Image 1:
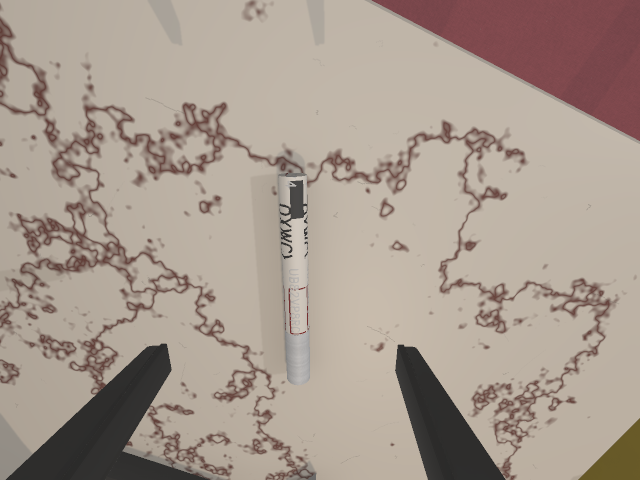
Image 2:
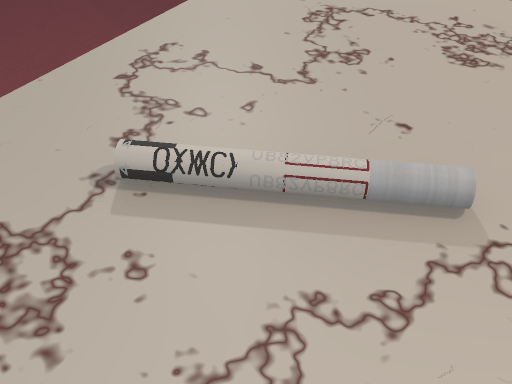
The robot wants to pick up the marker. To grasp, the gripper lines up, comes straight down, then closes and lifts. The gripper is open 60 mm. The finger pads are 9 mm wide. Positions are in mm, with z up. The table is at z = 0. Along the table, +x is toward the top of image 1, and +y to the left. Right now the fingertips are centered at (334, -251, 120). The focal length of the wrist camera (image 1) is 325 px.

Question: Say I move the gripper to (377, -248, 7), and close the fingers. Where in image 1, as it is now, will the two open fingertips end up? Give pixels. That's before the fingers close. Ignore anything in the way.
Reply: (243, 153) and (352, 153)

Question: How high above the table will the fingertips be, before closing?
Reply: 7 mm

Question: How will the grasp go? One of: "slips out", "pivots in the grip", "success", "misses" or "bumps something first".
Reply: misses

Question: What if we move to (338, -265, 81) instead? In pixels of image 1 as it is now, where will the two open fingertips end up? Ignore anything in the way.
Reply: (250, 277) and (411, 278)

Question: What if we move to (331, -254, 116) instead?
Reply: (188, 355) and (402, 356)

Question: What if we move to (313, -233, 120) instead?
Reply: (119, 415) and (328, 416)

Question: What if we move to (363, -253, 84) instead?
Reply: (209, 215) and (385, 216)
